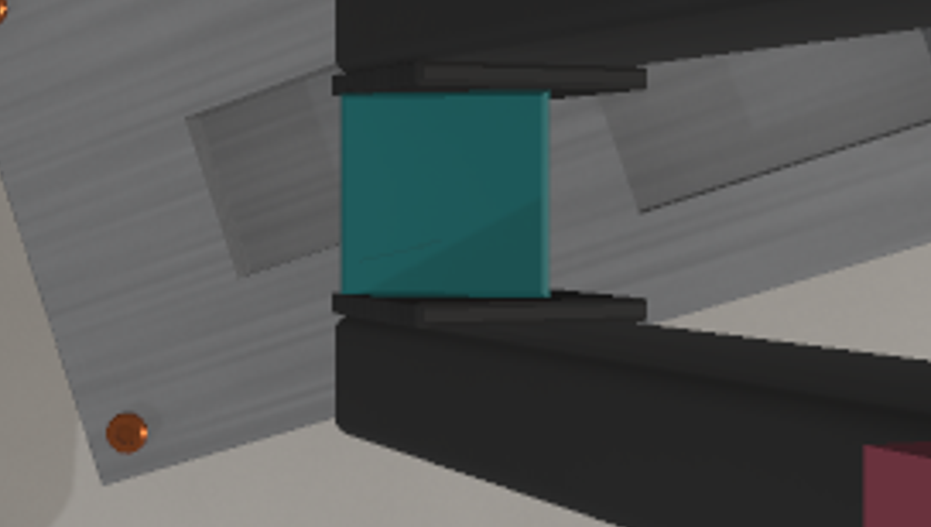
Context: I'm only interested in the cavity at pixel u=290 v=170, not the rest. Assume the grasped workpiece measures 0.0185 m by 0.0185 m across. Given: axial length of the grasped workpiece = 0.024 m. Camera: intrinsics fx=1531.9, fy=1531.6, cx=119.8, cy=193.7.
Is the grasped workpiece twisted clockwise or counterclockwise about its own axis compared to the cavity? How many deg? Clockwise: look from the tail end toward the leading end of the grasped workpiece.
Clockwise, 19°

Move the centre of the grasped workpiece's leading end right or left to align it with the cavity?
Left

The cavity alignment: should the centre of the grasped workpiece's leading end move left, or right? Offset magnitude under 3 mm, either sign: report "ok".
Left

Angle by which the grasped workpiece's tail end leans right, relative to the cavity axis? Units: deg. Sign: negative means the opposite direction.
1

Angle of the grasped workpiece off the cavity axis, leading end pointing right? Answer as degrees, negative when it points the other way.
-1

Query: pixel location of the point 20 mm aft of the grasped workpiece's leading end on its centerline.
(444, 194)

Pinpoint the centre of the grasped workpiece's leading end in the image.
(457, 194)

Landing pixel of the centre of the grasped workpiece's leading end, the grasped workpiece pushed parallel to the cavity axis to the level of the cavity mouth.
(467, 190)

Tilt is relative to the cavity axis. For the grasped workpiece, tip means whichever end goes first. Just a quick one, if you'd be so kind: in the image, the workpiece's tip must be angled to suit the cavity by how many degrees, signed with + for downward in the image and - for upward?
-2°

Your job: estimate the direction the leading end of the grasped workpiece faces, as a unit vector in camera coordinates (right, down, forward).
[0.27, 0.00, 0.96]

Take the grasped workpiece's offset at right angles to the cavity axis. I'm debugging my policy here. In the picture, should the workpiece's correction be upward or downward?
Upward

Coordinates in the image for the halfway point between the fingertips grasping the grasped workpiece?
(437, 194)

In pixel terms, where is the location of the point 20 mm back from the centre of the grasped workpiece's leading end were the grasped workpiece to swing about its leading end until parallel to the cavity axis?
(442, 201)

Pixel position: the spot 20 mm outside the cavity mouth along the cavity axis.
(257, 173)
